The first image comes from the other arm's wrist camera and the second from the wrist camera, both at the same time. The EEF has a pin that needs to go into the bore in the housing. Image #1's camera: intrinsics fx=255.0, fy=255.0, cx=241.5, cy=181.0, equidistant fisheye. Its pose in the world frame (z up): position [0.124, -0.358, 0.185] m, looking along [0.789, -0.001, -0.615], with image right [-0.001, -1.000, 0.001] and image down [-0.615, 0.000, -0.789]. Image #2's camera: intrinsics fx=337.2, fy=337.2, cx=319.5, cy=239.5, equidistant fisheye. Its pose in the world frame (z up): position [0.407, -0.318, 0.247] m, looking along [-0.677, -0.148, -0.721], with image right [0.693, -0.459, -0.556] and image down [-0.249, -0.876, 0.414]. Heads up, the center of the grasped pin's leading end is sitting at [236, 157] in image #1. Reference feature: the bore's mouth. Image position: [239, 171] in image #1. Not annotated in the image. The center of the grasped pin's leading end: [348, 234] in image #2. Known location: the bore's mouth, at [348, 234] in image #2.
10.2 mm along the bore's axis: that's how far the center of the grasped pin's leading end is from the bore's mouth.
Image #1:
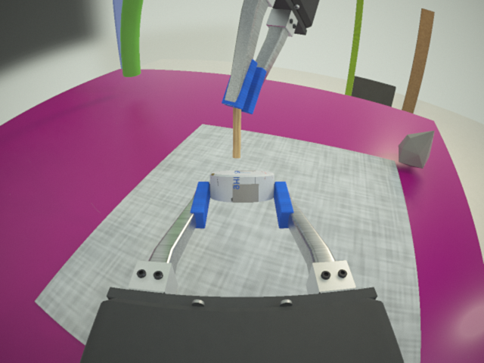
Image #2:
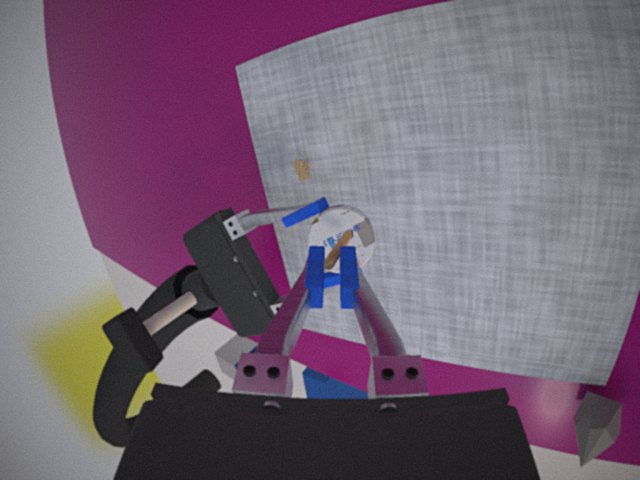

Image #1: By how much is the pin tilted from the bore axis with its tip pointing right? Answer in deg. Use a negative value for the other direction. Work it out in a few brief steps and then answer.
Tip at [236, 157]
30 mm back along its center line: [237, 115]
If it were straight, that would be at [236, 116]
The difference has a component of 0.4 px right
At about 1.41 px/mm, that's 0.4 / 1.41 = 0.3 mm
Its rear end leans asin(0.3 / 30) = 1° that way, so its tip points left
So: -1
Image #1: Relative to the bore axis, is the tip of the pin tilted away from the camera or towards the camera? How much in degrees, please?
away, 11°
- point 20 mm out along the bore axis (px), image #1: [239, 143]
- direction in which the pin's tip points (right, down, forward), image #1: [-0.01, 0.95, 0.30]
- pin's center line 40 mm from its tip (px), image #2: [332, 257]
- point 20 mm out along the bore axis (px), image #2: [347, 241]
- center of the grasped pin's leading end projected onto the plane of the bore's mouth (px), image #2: [348, 231]
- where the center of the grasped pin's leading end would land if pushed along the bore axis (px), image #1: [236, 171]
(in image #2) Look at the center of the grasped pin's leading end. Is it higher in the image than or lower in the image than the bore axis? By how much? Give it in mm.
higher, 2.3 mm
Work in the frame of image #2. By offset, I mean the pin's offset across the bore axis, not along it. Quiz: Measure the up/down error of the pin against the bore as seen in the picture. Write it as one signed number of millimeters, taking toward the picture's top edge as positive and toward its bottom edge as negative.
+2.3 mm
